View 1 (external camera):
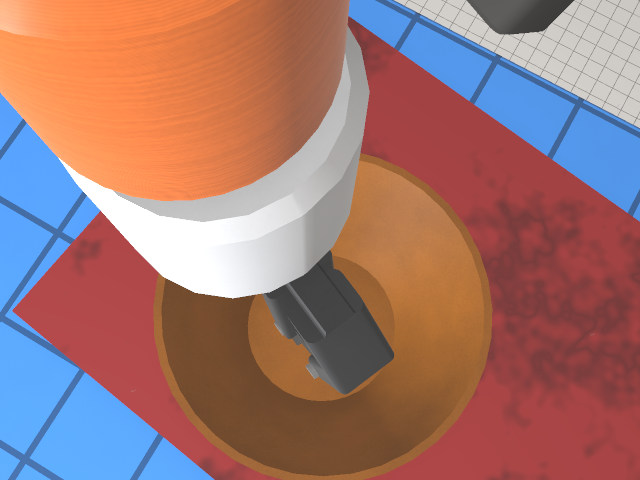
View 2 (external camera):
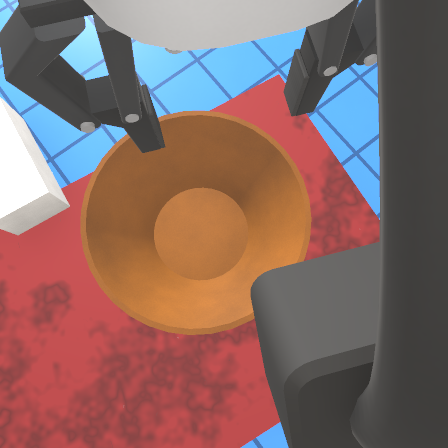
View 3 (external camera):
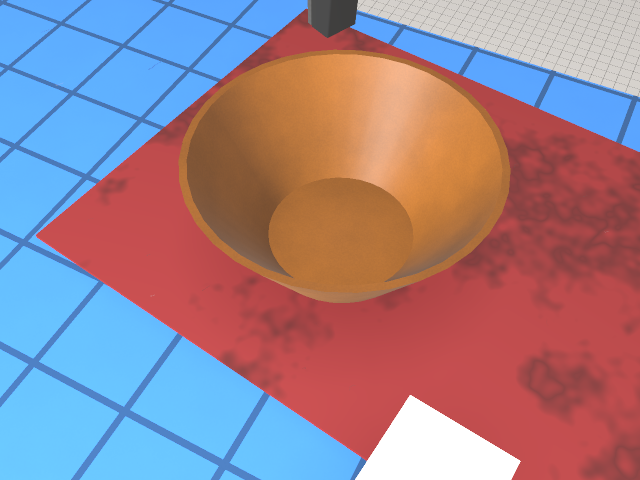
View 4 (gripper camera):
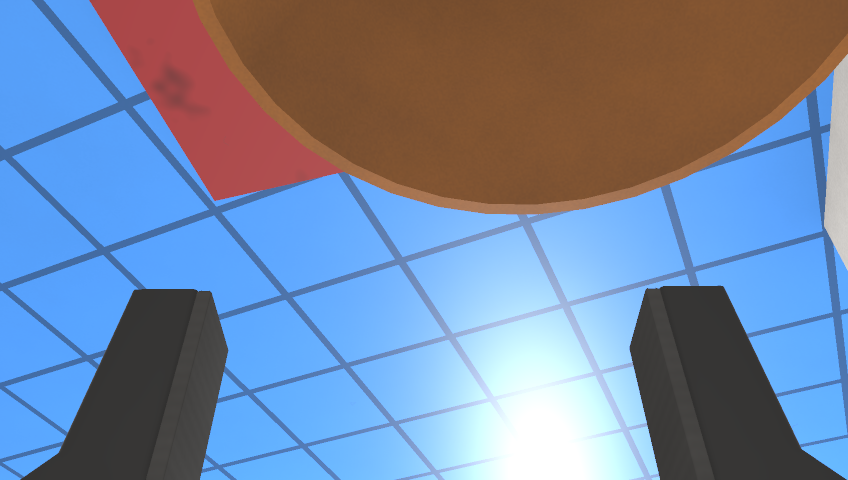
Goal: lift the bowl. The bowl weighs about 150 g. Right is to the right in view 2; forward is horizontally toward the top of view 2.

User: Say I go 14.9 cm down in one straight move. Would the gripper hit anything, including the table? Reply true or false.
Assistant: true
